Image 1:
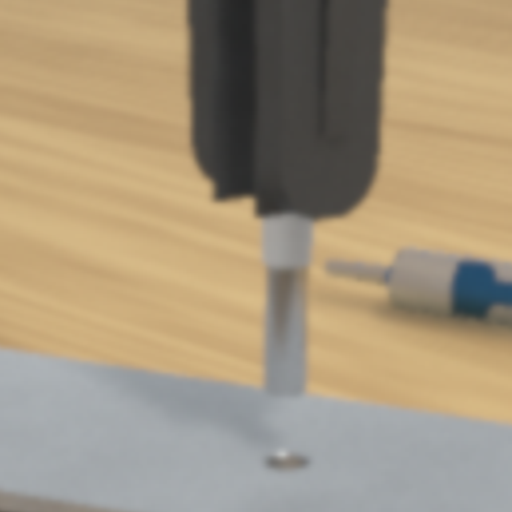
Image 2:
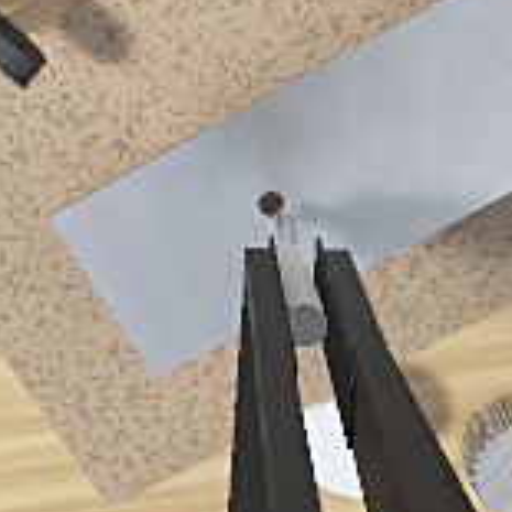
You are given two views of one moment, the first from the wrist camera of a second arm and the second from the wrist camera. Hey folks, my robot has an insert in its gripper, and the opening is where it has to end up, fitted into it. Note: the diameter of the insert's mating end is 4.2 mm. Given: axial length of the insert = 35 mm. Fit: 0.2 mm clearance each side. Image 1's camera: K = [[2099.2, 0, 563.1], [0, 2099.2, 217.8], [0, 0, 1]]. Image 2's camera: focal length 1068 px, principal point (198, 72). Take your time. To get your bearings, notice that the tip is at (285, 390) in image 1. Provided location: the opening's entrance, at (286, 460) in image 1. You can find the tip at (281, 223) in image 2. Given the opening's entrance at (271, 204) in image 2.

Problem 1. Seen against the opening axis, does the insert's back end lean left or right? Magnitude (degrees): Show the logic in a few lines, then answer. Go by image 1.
Tip at (285, 390)
10 mm back along its center line: (286, 292)
If it were straight, that would be at (286, 292)
The difference has a component of 0.0 px left
At about 10.45 px/mm, that's 0.0 / 10.45 = 0.0 mm
Its back end leans asin(0.0 / 10) = 0° that way
Final answer: 0 degrees
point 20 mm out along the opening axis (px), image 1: (289, 264)
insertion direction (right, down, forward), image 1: [-0.05, 0.97, 0.25]
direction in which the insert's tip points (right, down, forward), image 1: [-0.05, 0.97, 0.25]
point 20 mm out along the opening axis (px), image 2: (281, 253)
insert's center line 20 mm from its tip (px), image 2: (293, 276)
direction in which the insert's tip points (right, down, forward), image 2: [-0.01, -0.26, 0.97]
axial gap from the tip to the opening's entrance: 6.7 mm
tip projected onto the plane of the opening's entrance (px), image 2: (278, 208)
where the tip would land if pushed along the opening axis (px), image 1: (284, 455)
